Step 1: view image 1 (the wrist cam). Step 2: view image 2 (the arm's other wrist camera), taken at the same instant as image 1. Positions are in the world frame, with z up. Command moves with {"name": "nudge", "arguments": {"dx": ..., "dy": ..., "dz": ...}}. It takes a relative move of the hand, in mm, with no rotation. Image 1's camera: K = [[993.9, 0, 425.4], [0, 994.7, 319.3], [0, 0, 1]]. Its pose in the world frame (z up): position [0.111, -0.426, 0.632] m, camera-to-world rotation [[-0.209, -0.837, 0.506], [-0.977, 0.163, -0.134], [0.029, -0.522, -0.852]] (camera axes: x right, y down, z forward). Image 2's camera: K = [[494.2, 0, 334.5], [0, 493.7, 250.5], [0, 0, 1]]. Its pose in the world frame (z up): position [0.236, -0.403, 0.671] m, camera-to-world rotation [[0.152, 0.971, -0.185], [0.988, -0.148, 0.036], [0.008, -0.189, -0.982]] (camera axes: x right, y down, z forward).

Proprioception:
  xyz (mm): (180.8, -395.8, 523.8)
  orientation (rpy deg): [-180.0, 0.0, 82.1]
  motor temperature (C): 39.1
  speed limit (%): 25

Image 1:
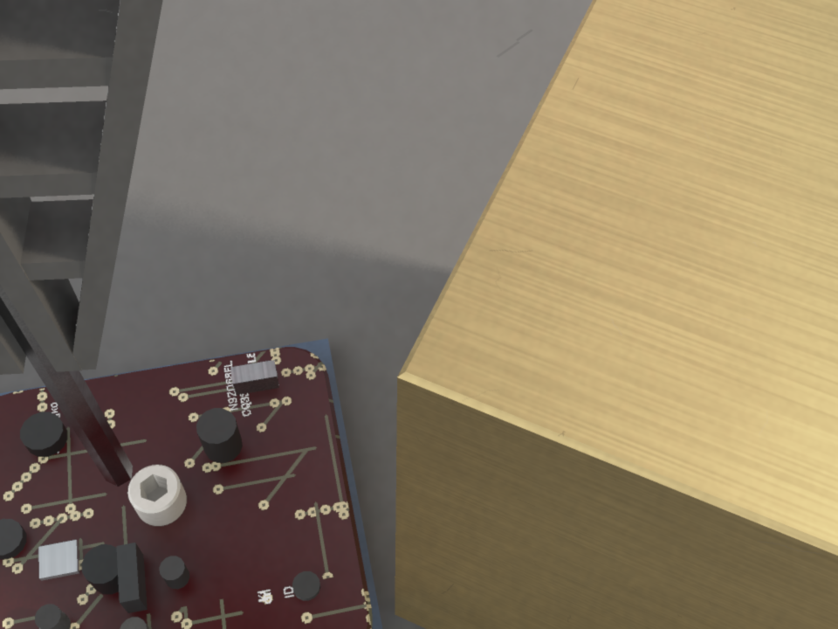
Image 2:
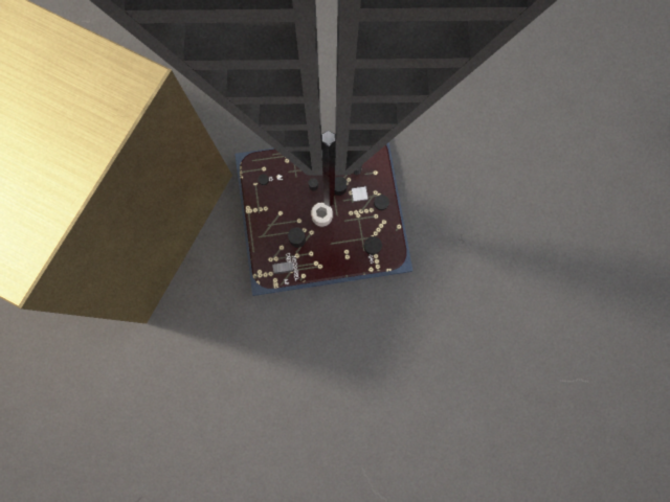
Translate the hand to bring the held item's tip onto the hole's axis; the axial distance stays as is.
{"name": "nudge", "arguments": {"dx": 1.1, "dy": -3.3, "dz": 0.0}}

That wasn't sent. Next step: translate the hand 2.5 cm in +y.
{"name": "nudge", "arguments": {"dx": 0.0, "dy": 25.0, "dz": 0.0}}
